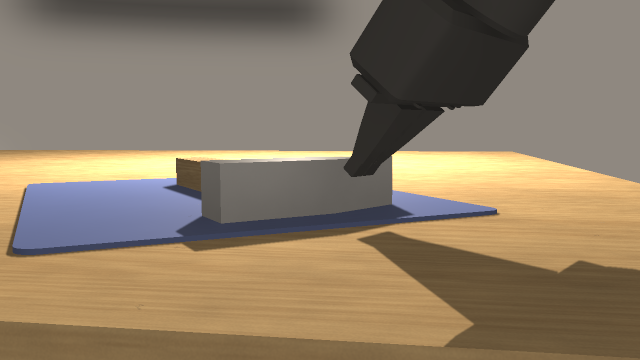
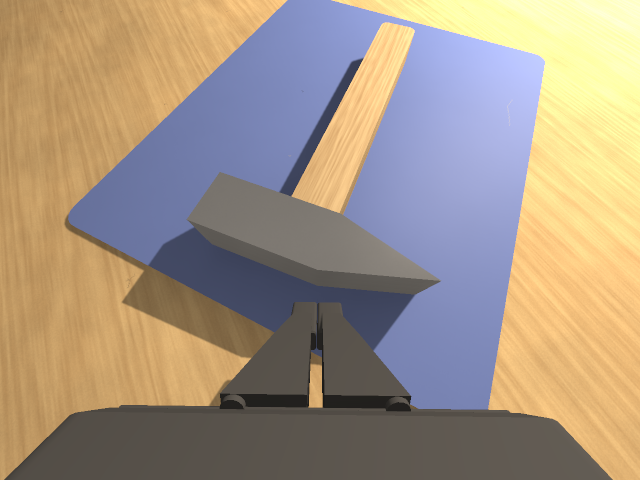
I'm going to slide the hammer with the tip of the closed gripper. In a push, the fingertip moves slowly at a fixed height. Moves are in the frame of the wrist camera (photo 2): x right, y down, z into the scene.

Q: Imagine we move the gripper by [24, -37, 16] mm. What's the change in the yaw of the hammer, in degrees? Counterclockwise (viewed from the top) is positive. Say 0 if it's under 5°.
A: 28

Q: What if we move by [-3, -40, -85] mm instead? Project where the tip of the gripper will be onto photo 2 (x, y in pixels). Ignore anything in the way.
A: [273, 151]

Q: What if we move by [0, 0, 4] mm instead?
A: [317, 307]
